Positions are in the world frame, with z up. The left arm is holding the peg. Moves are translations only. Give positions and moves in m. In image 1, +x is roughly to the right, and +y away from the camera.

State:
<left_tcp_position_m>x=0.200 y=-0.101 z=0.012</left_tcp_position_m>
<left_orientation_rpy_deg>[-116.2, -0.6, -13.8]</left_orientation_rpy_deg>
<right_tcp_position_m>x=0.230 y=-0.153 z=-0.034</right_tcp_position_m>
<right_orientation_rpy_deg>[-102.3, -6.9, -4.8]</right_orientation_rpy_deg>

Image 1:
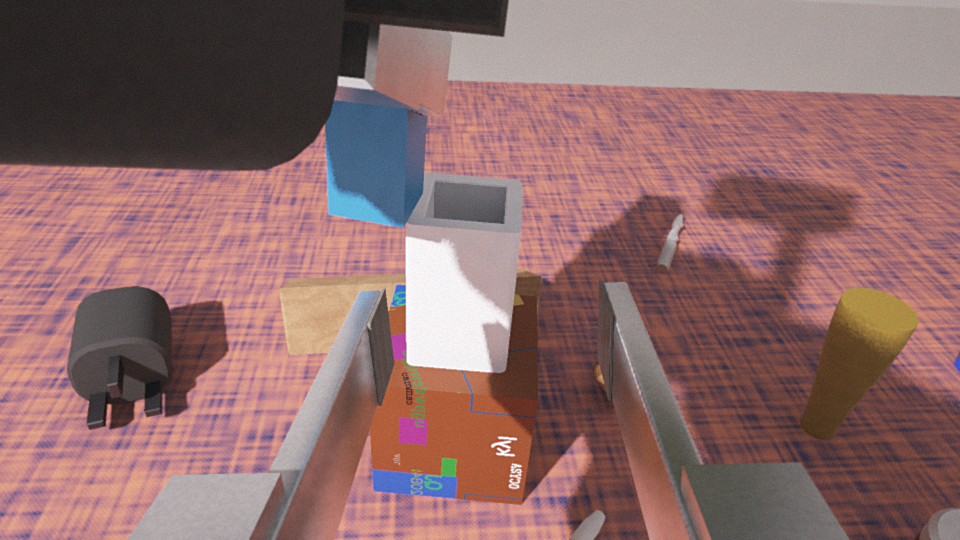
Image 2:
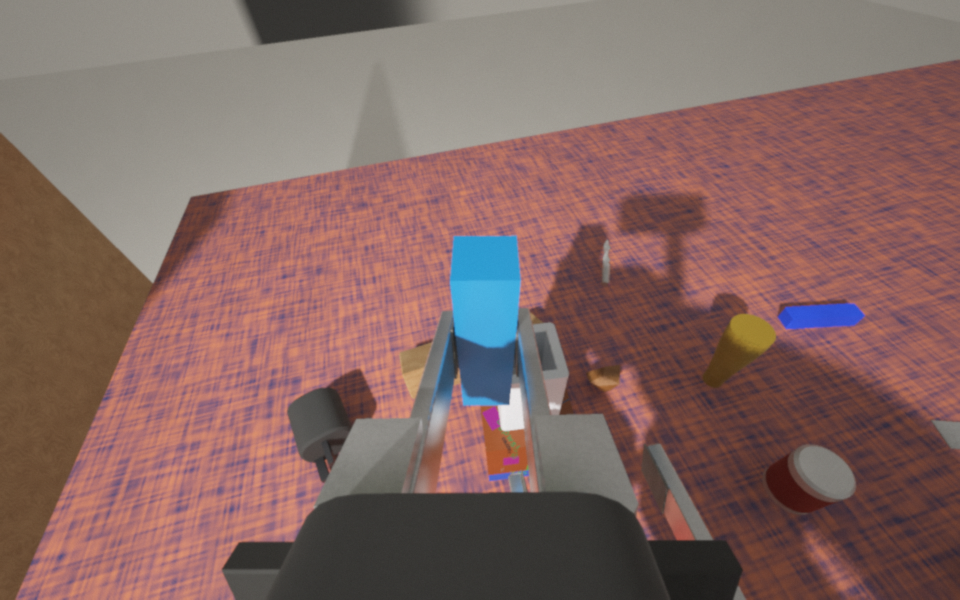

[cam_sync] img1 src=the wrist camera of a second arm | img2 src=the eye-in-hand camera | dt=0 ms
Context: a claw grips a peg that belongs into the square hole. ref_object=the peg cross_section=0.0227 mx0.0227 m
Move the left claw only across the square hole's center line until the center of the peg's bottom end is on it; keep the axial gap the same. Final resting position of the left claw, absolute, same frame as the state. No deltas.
x=0.229 y=-0.083 z=0.012
